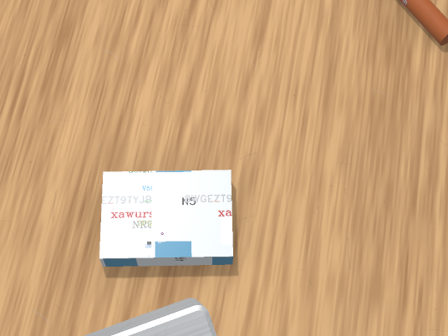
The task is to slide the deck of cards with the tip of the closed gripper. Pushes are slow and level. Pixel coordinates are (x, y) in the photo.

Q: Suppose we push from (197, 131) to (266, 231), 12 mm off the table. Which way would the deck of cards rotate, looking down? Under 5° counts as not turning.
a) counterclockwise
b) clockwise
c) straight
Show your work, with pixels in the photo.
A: In the photo, it goes mostly down.
The center of mass is at (167, 217).
The push's line passes right of the center of mass.
Pushing down, right of the center of mass, turns it clockwise.
Answer: b
